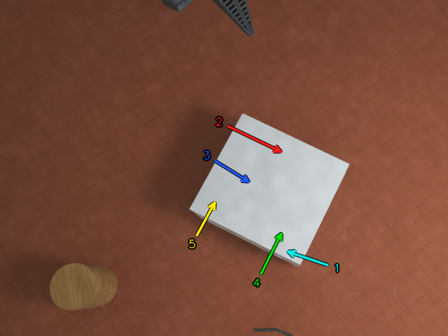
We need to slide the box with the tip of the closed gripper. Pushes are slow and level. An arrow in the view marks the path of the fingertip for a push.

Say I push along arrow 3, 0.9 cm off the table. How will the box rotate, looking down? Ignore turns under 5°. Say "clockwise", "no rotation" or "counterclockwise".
no rotation
